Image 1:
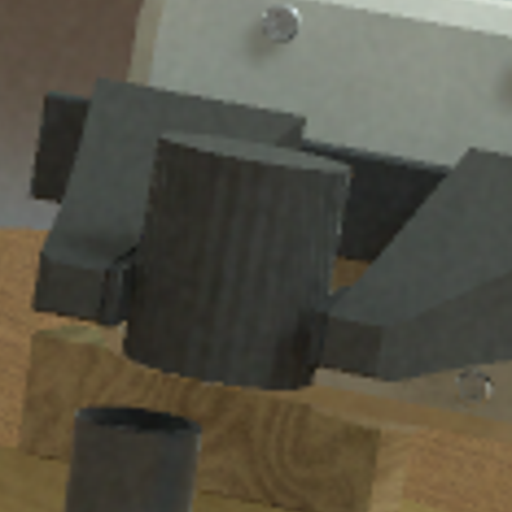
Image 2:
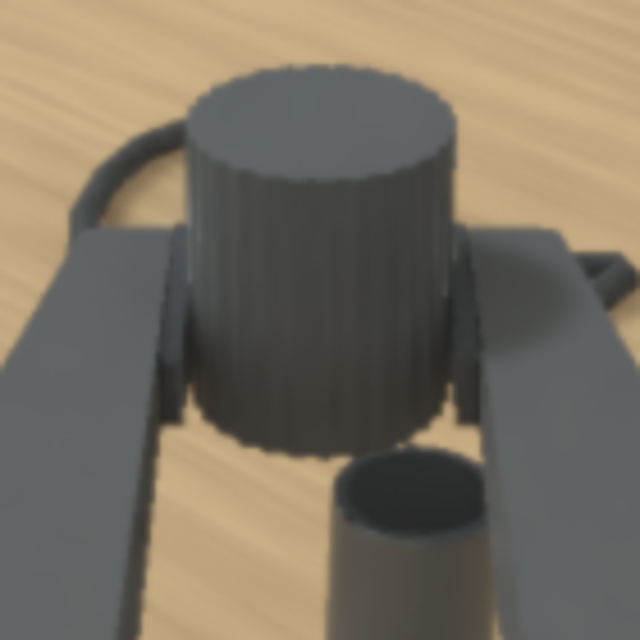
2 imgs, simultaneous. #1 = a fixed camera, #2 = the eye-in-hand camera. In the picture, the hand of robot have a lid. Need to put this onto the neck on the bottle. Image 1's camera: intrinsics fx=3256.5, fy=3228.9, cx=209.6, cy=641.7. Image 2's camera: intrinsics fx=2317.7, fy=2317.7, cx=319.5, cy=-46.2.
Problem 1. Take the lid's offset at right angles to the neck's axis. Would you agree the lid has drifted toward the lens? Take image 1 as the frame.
Yes

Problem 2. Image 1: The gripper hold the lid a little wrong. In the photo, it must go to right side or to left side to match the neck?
Left side

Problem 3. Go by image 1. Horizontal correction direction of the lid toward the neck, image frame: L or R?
L

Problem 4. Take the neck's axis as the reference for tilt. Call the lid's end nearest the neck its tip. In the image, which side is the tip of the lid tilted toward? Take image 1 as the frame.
Left
